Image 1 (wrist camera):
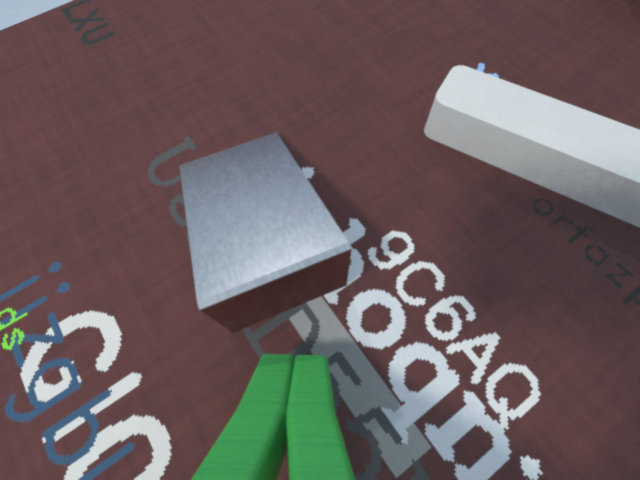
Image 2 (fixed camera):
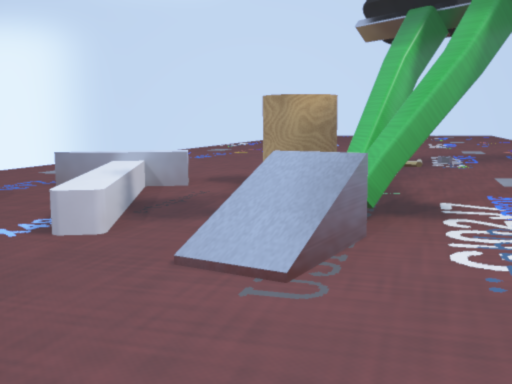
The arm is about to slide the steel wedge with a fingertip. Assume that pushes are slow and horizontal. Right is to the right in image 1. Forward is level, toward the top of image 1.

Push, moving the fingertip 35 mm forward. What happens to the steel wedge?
It slides, and turns counterclockwise by about 5° (seen from above).

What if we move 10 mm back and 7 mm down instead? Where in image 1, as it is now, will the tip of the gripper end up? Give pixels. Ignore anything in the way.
(296, 416)

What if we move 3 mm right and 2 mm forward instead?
(305, 369)
